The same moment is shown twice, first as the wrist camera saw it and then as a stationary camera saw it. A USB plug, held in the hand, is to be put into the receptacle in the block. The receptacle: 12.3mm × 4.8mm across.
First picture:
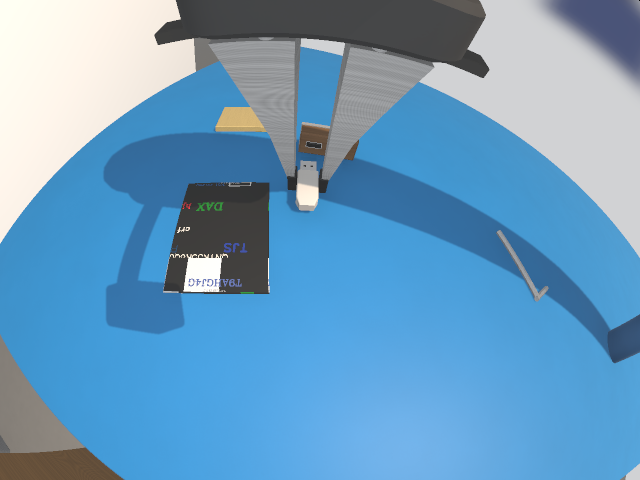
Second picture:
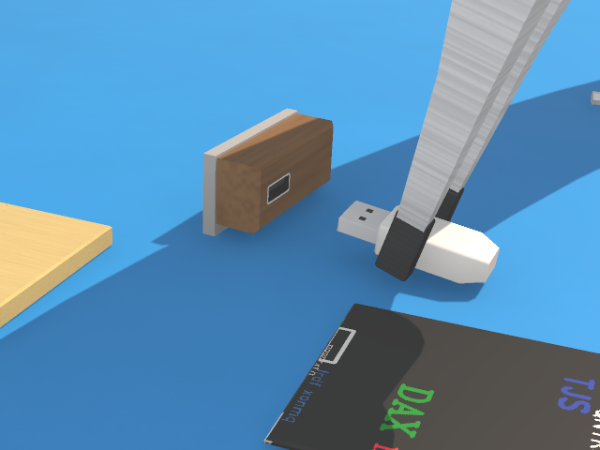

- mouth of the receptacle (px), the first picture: (313, 145)
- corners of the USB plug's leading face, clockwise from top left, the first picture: (300, 160), (316, 161), (315, 165), (300, 164)
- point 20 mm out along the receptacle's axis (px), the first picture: (312, 159)
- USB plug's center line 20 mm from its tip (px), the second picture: (412, 237)

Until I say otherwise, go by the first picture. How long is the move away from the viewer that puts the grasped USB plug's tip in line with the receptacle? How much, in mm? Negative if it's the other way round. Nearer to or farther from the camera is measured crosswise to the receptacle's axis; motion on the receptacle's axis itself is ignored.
-1.5

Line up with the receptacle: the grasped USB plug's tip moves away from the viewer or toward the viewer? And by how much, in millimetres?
1.5 mm toward

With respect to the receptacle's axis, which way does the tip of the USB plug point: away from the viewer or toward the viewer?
toward

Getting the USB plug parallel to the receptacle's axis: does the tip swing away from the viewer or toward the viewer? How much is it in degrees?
7 deg away
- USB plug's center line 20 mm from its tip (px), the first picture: (307, 182)

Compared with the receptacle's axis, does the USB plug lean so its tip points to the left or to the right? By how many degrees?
2 deg left

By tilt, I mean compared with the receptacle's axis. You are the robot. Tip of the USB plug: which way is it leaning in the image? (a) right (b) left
b
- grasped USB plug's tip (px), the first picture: (308, 162)

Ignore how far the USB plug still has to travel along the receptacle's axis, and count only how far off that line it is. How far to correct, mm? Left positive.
-3.0 mm

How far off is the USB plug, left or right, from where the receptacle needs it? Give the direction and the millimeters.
3.0 mm left

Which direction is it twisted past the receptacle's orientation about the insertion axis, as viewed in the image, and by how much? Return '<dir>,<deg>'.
counterclockwise,4
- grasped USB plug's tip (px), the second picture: (346, 215)
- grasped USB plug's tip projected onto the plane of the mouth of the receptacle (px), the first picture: (310, 146)
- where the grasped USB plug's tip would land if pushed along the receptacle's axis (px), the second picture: (273, 197)
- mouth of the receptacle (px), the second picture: (278, 188)
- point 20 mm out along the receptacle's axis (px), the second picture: (340, 203)
